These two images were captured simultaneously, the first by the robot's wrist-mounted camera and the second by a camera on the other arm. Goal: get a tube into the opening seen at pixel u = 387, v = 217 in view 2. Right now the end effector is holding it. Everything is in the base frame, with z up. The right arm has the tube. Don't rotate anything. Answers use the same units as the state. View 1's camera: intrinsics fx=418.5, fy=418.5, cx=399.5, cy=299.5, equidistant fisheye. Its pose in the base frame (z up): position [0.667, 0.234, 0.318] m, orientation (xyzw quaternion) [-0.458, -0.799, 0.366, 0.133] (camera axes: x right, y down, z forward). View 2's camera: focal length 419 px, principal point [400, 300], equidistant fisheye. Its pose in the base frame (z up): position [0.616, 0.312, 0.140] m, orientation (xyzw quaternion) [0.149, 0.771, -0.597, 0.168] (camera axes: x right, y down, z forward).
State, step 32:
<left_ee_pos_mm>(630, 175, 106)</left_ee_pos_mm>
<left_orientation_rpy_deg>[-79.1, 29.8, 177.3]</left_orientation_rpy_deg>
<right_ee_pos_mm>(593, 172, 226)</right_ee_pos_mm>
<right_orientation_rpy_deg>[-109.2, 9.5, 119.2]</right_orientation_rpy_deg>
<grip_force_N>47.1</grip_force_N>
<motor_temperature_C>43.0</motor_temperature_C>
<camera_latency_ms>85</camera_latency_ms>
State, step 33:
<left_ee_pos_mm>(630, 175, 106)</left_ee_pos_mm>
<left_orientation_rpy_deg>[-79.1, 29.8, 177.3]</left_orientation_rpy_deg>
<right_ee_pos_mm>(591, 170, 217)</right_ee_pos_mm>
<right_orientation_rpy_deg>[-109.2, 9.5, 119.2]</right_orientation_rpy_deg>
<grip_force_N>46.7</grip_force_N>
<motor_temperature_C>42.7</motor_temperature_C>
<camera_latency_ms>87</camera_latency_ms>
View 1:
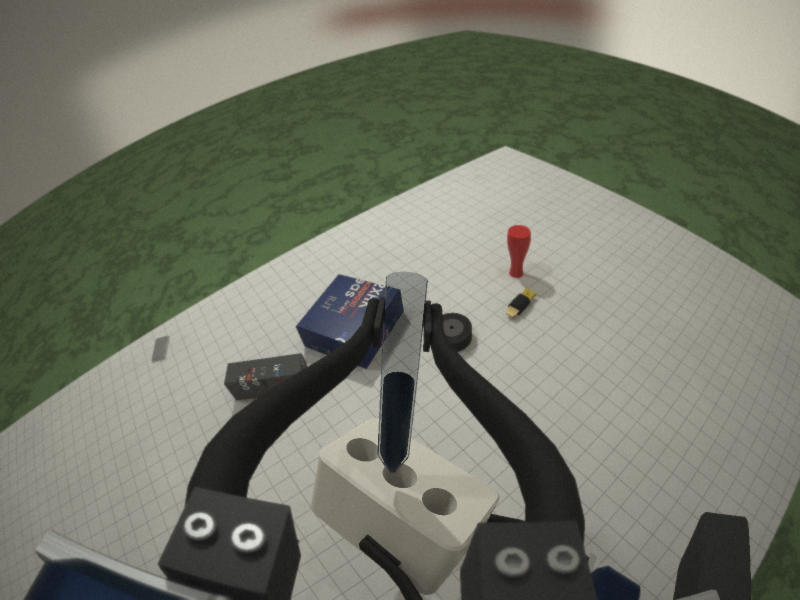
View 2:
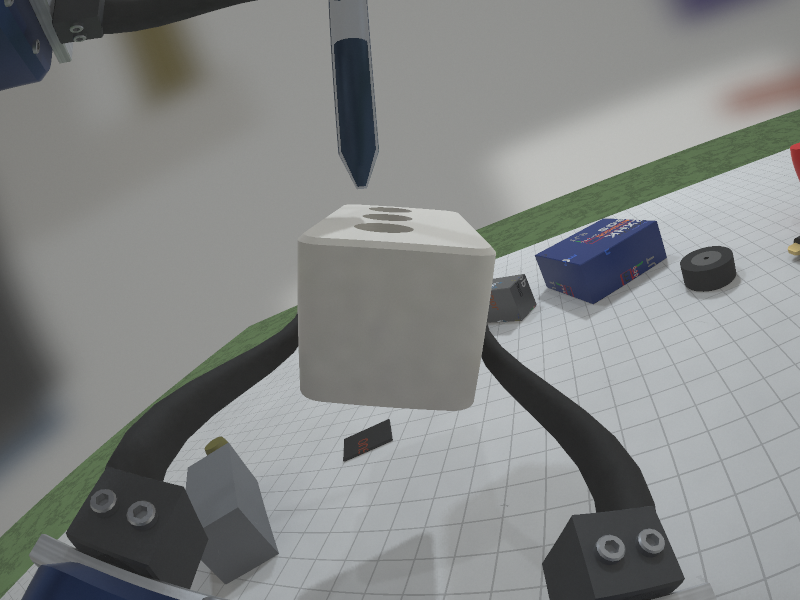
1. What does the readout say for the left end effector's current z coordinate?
106 mm
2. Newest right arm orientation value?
[-109.2, 9.5, 119.2]
